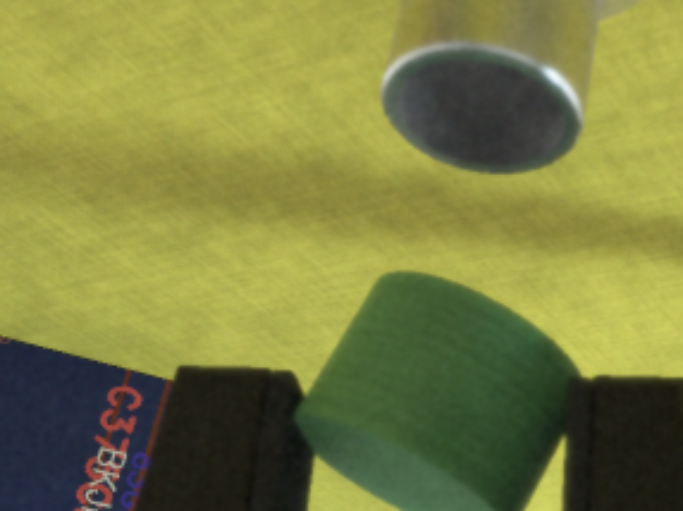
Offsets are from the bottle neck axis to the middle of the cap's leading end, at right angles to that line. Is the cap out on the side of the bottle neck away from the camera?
Yes
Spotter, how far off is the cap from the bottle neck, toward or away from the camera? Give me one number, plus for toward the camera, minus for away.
-19.2 mm
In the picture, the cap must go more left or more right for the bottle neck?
More left
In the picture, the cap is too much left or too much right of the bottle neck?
Too much right
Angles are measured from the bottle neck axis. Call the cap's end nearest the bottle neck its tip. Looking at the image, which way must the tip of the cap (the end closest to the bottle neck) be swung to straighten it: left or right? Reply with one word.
left
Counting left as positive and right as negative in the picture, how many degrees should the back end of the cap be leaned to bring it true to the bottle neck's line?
-18.4°
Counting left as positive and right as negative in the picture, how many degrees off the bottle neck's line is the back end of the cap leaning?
18.4°
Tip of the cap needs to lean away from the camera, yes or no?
Yes
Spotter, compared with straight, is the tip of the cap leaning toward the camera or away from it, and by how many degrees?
Toward the camera, 8.5°
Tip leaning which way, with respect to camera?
Toward the camera.
